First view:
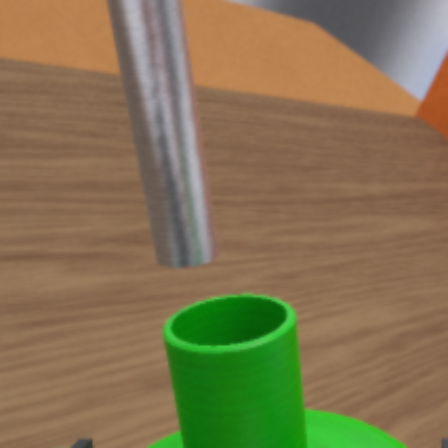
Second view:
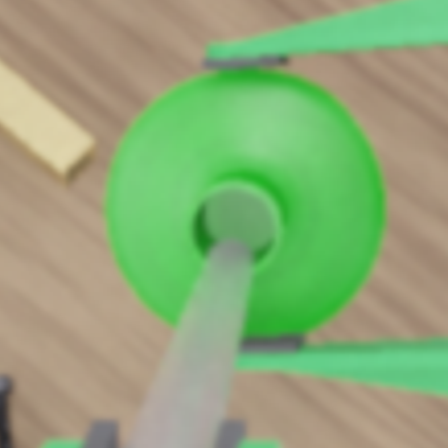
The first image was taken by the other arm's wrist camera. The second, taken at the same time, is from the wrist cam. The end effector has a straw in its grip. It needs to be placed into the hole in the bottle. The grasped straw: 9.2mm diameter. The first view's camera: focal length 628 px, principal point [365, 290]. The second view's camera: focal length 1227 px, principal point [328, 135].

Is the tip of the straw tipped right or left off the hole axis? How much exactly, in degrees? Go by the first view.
Right, 1°
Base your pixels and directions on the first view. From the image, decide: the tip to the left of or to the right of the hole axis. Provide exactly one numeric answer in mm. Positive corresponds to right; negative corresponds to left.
-5
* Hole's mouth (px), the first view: [230, 319]
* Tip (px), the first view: [187, 256]
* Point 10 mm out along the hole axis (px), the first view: [222, 259]
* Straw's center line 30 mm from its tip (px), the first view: [151, 41]
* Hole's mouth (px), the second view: [233, 229]
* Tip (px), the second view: [230, 261]
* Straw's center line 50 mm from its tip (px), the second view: [215, 310]
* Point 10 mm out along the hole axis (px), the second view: [229, 236]
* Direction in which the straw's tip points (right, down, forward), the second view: [-0.03, -0.05, 1.00]
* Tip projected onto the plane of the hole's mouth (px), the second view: [234, 254]
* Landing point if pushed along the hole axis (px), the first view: [197, 320]
